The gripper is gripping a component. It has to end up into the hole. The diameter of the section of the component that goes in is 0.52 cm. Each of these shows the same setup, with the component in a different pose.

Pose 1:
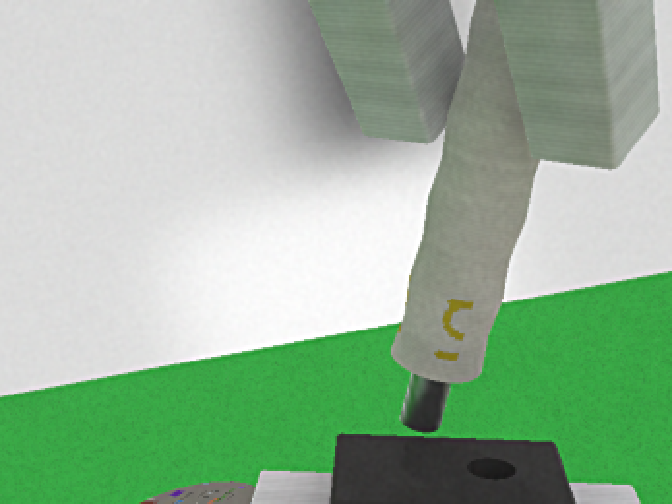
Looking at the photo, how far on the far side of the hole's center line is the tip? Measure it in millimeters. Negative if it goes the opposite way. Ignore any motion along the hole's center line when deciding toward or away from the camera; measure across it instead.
6.4

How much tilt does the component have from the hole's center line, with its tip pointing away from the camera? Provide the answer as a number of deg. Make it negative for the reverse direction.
7

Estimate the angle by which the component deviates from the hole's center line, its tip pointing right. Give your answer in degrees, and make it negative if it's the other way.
-10

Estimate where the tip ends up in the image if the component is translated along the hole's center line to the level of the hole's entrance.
x=418, y=442

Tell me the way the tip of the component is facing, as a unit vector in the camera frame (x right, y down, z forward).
[-0.16, 0.83, 0.54]

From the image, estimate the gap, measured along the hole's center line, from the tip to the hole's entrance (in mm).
2.7 mm

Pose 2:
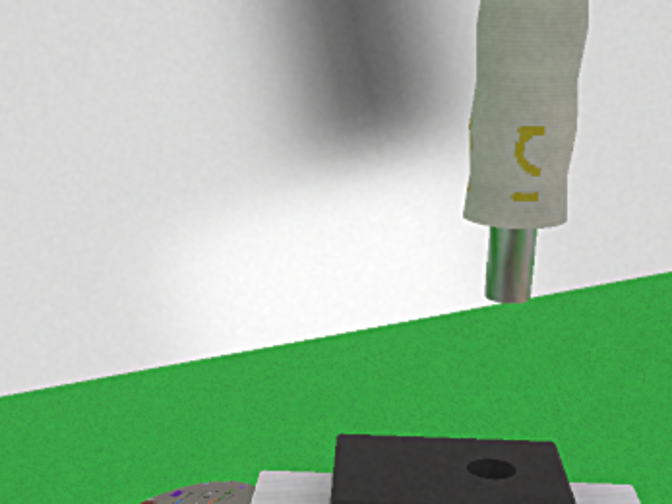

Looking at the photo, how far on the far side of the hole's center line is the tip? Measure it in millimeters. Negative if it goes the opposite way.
0.0

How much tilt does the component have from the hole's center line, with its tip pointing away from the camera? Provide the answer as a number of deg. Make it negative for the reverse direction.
0

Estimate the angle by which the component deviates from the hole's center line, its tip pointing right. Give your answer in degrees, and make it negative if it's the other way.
0

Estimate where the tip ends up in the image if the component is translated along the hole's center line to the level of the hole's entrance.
x=491, y=468

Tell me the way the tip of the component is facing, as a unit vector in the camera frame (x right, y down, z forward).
[0.00, 0.91, 0.42]

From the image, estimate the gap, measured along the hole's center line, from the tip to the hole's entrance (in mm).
21.1 mm

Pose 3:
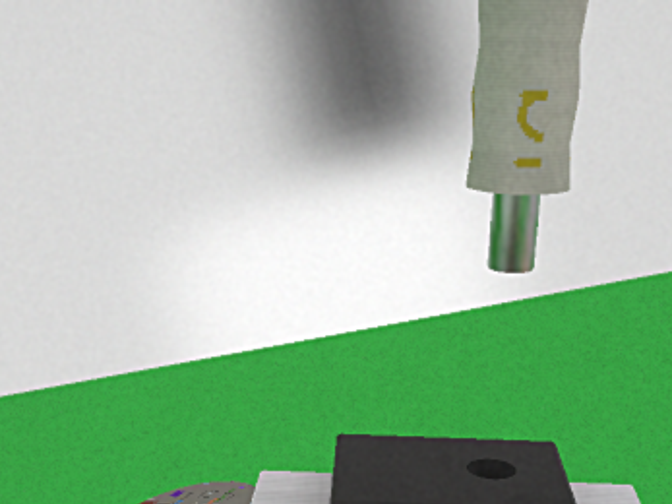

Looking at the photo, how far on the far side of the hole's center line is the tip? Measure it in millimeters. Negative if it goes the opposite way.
1.3

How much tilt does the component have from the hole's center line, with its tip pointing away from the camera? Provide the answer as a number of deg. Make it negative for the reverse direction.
-3

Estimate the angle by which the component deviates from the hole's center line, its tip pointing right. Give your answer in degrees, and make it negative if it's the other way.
0

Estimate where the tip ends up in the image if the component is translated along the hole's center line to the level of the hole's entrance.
x=492, y=464

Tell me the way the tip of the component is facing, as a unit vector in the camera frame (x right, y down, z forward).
[-0.01, 0.93, 0.37]

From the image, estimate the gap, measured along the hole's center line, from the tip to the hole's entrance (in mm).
24.0 mm

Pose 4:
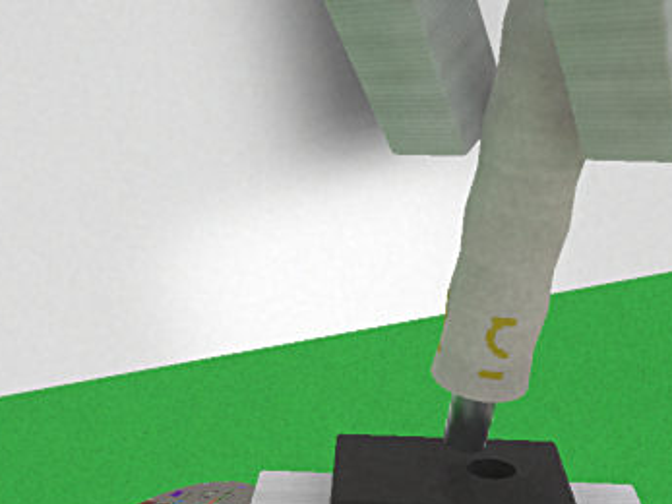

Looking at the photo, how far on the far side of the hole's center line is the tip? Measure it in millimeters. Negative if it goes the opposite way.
0.2

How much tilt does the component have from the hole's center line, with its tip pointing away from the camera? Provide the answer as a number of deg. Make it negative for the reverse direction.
8

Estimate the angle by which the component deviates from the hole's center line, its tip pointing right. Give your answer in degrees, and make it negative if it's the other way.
-7

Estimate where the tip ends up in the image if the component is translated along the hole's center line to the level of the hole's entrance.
x=462, y=465

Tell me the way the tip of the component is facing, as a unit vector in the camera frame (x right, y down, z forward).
[-0.10, 0.82, 0.56]

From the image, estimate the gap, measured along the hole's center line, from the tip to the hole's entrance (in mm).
3.1 mm

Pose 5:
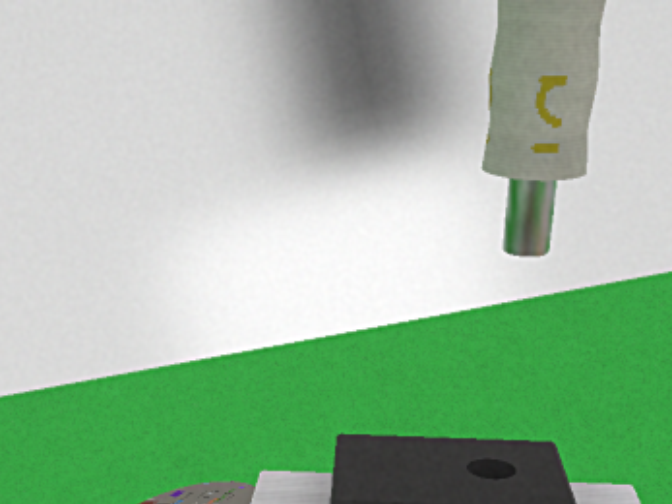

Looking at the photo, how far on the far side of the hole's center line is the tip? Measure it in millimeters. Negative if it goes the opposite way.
2.1

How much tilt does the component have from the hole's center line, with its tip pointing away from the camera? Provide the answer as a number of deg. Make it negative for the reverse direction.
1

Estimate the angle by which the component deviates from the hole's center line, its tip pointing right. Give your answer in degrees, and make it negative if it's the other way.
0

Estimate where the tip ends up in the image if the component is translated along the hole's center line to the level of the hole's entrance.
x=505, y=462

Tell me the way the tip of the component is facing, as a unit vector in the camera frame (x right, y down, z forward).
[0.00, 0.90, 0.44]

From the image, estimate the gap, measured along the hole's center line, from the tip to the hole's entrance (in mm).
25.9 mm

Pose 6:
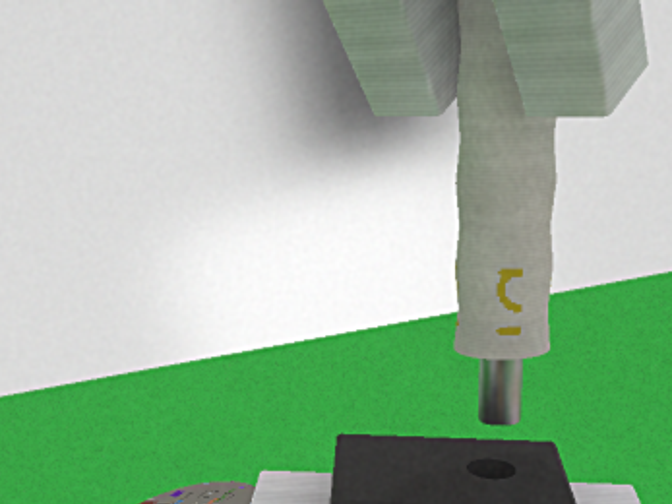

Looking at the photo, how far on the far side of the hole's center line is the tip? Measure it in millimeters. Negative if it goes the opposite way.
4.2

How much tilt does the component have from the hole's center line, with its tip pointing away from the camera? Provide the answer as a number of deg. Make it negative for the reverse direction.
-4

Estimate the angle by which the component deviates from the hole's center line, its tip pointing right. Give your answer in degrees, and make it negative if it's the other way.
4

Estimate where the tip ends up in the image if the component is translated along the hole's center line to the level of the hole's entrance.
x=496, y=455

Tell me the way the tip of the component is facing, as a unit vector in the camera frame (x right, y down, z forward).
[0.04, 0.94, 0.34]

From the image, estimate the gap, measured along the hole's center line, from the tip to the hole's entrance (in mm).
4.7 mm
